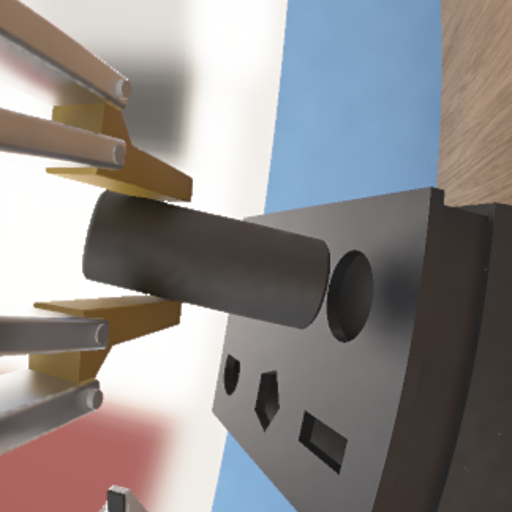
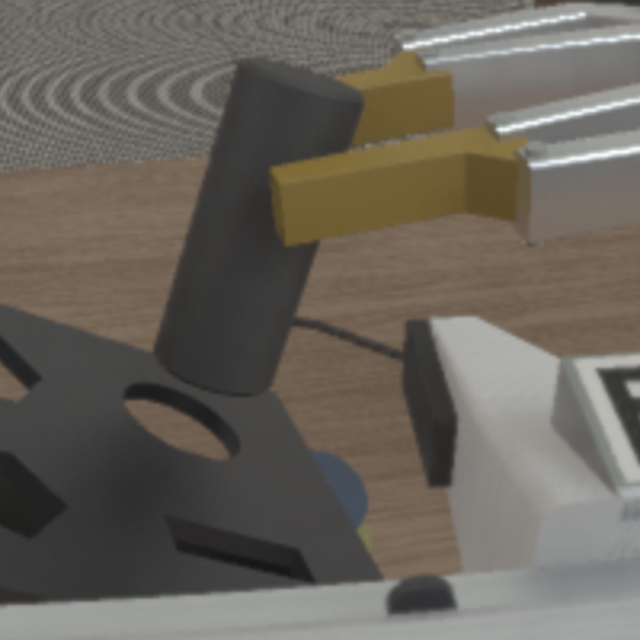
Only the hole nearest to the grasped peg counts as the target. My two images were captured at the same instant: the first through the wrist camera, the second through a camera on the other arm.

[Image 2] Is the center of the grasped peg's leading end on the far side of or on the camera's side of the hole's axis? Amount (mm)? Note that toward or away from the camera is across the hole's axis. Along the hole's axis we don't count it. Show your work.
Image 2: leading end at (211, 370), hole at (182, 420)
Image 1: leading end at (315, 285), hole at (348, 296)
Let g be the gap along the axis, d the offset away from image 2's camera, and s the offset to the right in image 2
s ≈ 0.4 mm
In image 2 it looks 13.1 mm out along the axis: 0.92 g + 0.4 d = 13.1
In image 1 it looks -1.9 mm across the axis (down is positive): -0.88 d + 0.48 s = -1.9
Solving: g = 13.2 mm, d = 2.4 mm
=> 2.4 mm to the far side
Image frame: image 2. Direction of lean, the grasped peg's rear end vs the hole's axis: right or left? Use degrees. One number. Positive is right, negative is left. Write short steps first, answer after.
Leading end at (211, 370)
50 mm back along its center line: (276, 162)
If it were straight, that would be at (316, 179)
The difference has a component of 43.0 px left
At about 4.67 px/mm, that's 43.0 / 4.67 = 9.2 mm
Its rear end leans asin(9.2 / 50) = 11° that way, so its leading end points right
=> -11
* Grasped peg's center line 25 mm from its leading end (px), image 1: (237, 267)
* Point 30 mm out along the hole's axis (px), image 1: (262, 283)
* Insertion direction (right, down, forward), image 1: [0.98, 0.16, 0.15]
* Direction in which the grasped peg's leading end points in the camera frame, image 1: [0.97, 0.23, -0.02]
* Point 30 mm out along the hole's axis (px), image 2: (242, 310)
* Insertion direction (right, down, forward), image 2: [-0.45, 0.82, 0.37]
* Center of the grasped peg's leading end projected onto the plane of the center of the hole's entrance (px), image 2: (186, 417)
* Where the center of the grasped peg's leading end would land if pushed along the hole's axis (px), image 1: (351, 290)
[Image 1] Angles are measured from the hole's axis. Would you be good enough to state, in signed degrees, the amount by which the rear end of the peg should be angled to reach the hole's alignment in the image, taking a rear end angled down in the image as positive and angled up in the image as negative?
+4°
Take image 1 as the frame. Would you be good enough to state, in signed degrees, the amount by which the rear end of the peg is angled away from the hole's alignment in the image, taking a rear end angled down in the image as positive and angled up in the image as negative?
-4°
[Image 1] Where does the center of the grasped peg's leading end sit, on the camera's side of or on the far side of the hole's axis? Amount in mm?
1.5 mm to the camera's side
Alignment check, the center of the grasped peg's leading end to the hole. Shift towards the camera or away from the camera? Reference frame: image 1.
Away
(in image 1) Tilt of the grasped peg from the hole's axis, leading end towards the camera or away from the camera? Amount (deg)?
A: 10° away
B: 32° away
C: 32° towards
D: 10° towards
D
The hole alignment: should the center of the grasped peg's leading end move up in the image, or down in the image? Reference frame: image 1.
Down
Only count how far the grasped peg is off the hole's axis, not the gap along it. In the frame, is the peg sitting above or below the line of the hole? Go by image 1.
Above
